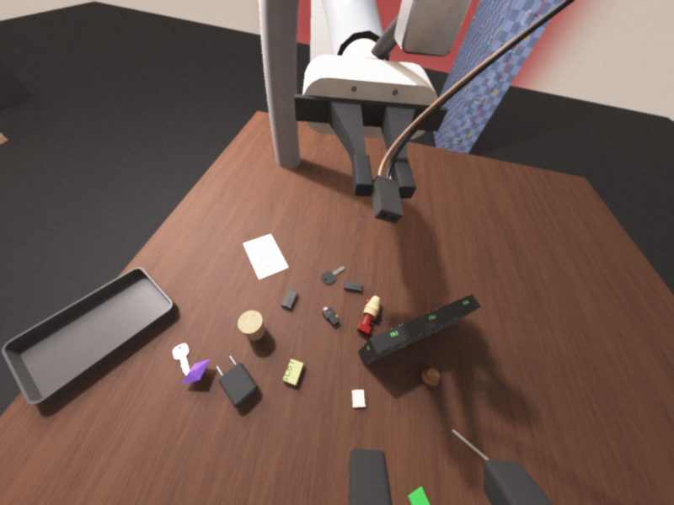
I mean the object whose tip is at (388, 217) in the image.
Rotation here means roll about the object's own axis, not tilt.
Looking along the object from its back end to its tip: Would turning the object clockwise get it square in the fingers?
Yes
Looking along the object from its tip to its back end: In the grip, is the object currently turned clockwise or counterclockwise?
Clockwise
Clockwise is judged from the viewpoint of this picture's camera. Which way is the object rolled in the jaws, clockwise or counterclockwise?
Clockwise
